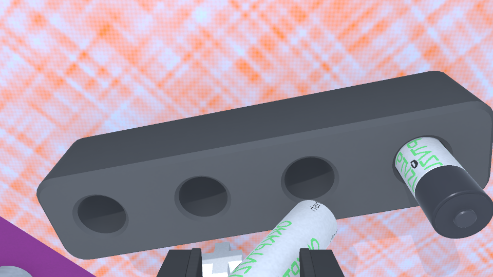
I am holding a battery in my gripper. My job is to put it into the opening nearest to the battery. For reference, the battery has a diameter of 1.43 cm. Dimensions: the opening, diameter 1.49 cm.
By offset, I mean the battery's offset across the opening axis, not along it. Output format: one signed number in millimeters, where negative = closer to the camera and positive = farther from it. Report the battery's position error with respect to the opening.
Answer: 11.1
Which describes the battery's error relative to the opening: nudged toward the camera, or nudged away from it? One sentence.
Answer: It's nudged away from the camera.
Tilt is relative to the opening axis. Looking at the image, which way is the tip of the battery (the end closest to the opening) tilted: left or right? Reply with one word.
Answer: right
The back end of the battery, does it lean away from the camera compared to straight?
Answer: No
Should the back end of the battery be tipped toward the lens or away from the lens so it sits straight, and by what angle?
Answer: Away from the lens, 14°
